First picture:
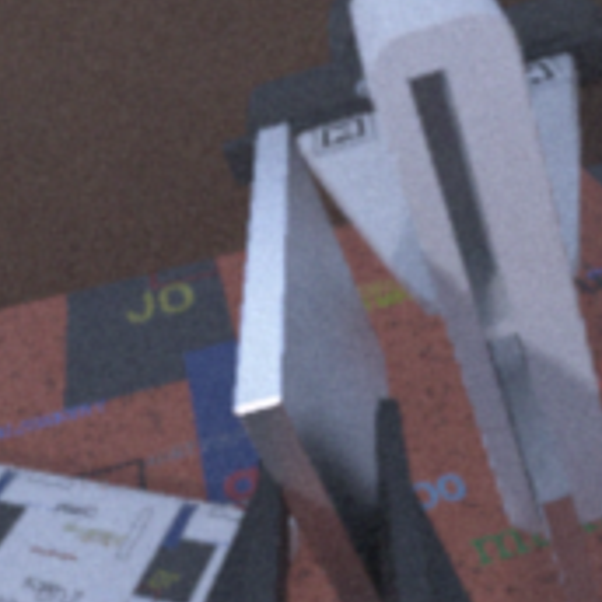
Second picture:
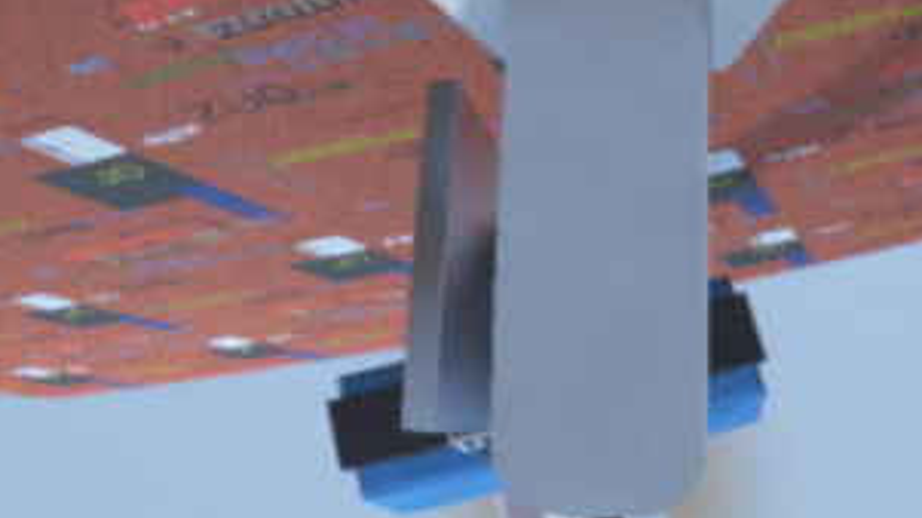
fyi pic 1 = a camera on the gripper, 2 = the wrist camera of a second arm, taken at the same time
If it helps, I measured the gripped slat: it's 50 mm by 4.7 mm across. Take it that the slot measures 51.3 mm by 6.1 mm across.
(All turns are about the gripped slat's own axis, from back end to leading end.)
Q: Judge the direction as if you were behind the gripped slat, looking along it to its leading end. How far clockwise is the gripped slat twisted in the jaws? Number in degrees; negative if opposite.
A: -18
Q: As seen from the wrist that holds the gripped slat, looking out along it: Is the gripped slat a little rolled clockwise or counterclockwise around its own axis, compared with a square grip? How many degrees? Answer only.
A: Counterclockwise, 18°
